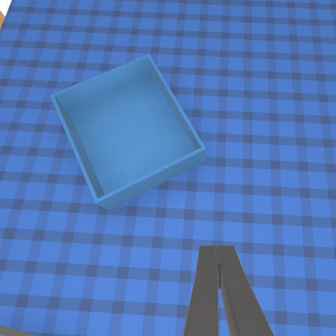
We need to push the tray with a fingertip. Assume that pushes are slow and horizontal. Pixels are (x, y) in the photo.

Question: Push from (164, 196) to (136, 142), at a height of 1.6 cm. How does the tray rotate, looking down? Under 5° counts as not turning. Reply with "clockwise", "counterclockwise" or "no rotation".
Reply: no rotation
